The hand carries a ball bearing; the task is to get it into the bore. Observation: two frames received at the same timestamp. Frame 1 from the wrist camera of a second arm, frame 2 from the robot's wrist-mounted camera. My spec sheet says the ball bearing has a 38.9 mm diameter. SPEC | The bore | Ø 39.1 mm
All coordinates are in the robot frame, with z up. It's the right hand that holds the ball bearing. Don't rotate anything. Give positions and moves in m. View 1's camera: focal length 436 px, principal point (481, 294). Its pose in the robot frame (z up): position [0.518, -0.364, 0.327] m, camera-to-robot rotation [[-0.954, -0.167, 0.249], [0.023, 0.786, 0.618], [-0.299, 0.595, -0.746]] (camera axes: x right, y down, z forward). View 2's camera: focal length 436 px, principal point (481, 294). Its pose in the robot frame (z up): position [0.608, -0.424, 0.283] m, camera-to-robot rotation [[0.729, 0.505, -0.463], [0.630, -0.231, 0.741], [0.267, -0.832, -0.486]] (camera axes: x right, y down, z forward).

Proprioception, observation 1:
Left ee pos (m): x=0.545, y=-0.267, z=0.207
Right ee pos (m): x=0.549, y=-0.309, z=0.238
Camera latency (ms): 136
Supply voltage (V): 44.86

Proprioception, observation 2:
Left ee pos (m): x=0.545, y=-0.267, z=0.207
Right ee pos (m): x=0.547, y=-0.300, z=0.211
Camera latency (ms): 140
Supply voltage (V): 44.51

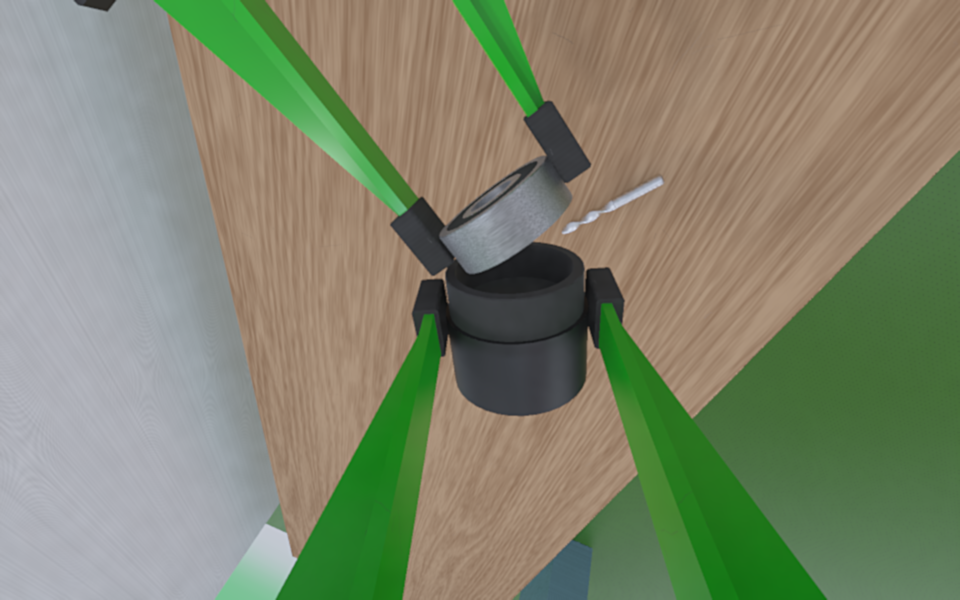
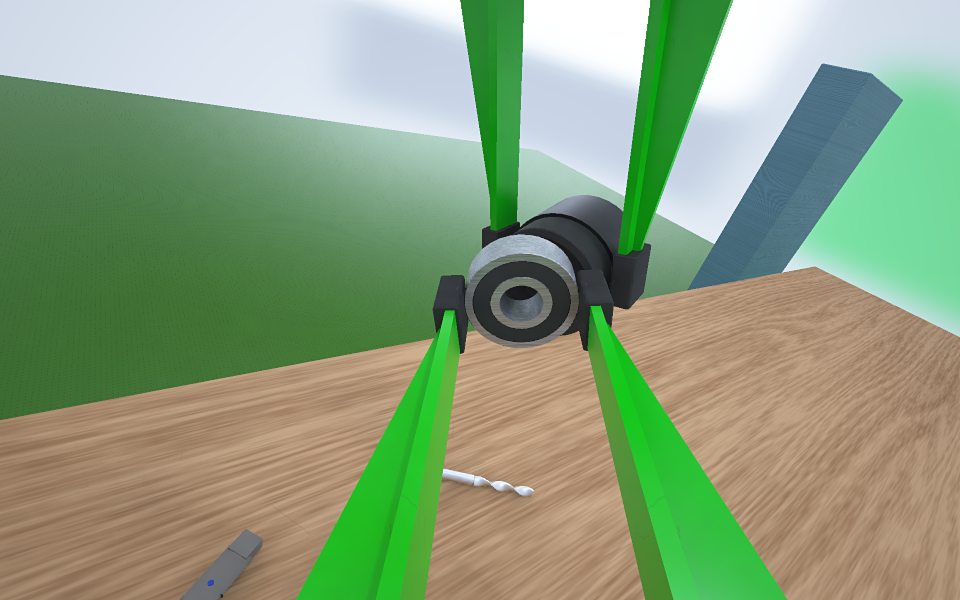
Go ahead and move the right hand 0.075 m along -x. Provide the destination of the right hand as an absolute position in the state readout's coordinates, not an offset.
x=0.472, y=-0.300, z=0.211
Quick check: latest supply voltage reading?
44.51 V
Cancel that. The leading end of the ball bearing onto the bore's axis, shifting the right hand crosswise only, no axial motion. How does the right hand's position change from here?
x=0.003, y=0.001, z=-0.006
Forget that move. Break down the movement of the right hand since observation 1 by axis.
x=-0.002, y=0.009, z=-0.027
